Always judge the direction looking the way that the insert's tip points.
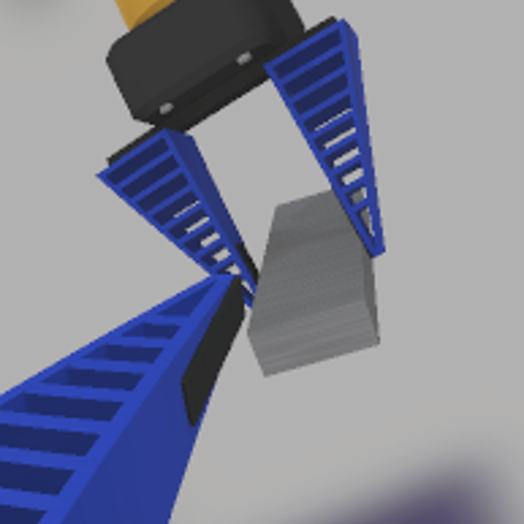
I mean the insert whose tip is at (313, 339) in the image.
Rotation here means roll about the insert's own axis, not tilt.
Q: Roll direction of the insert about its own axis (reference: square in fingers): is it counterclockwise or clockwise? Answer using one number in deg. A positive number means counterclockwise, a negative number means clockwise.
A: 14.2
